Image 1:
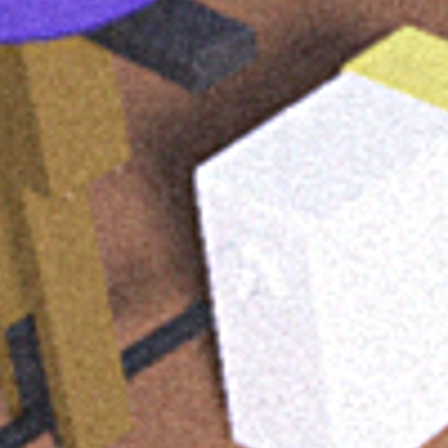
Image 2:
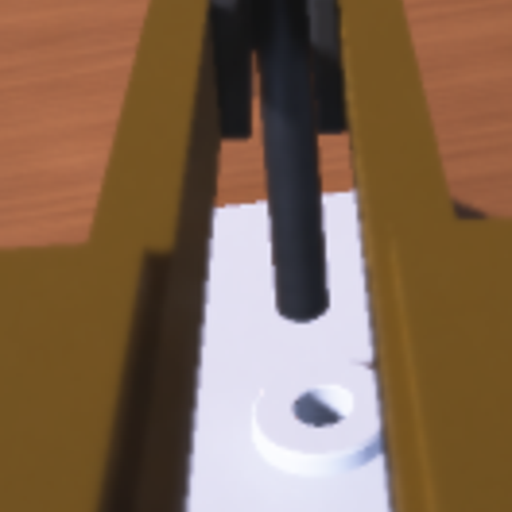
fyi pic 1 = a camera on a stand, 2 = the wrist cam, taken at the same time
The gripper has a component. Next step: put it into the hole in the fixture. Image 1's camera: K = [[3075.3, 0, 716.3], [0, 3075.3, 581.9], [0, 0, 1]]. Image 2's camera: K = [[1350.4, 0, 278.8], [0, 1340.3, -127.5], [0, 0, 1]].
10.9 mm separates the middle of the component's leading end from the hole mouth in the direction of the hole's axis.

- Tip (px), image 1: (208, 312)
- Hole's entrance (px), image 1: (246, 281)
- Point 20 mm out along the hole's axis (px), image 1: (171, 333)
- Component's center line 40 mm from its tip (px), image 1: (41, 419)
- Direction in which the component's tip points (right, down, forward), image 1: [0.65, -0.52, 0.56]
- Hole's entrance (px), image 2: (323, 405)
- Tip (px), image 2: (303, 312)
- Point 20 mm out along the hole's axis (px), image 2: (296, 233)
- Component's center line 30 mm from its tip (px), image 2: (282, 31)
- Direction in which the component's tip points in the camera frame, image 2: [0.07, 0.96, 0.27]
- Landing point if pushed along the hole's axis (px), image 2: (317, 403)
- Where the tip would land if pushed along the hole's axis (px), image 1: (249, 284)
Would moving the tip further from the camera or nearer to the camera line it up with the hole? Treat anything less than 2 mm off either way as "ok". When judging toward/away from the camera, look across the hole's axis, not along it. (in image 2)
ok
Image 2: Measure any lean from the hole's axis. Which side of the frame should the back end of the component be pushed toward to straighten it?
Left
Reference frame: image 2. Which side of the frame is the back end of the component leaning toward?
Right
